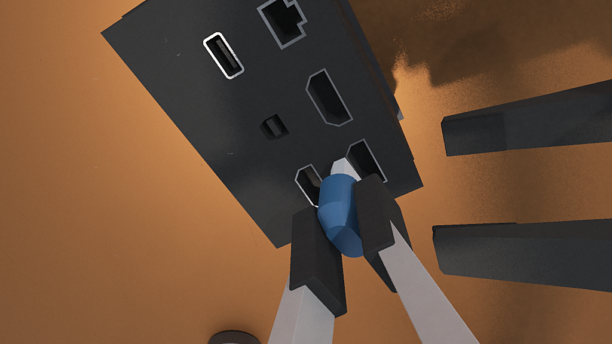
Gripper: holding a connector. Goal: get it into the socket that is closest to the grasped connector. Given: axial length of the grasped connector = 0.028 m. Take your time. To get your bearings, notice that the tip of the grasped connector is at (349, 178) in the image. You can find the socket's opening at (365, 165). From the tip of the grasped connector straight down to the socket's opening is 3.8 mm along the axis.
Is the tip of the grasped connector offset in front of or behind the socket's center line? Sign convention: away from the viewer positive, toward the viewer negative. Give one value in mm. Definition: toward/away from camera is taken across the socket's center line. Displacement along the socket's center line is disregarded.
+1.7

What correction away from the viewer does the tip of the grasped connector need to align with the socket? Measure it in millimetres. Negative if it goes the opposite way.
-1.7

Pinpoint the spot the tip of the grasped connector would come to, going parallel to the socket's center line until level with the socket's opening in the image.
(348, 172)

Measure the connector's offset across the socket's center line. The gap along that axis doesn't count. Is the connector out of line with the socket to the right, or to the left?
left

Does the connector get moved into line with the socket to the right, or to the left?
right

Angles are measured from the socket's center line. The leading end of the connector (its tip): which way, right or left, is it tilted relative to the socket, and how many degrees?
Right, 7.4°

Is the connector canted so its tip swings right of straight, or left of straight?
Right

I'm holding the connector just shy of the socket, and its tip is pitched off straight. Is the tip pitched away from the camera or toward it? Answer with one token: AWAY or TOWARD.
TOWARD

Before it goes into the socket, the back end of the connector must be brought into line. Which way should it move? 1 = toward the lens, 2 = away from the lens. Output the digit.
1

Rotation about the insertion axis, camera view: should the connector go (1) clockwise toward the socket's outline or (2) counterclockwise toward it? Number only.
1

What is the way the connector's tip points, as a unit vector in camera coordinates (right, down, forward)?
[0.10, -0.67, 0.74]

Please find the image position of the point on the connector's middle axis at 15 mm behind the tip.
(348, 209)
